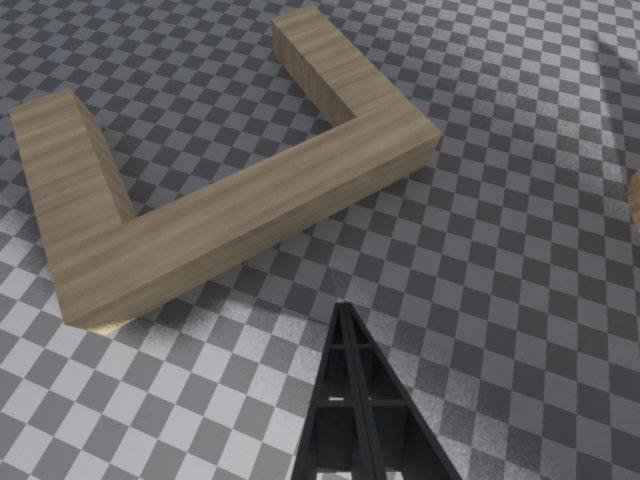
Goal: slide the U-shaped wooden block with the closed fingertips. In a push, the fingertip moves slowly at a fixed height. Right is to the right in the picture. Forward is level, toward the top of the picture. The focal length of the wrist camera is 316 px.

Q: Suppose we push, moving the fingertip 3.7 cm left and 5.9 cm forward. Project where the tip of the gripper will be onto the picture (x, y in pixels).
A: (258, 190)

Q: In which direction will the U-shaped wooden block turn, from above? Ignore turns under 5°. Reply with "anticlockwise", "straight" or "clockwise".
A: straight

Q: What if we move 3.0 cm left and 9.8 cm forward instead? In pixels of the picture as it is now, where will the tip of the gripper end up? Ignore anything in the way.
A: (279, 128)

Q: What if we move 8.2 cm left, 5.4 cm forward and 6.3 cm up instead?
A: (59, 77)

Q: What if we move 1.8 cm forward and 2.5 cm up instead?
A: (346, 250)

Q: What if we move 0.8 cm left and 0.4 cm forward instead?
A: (320, 308)
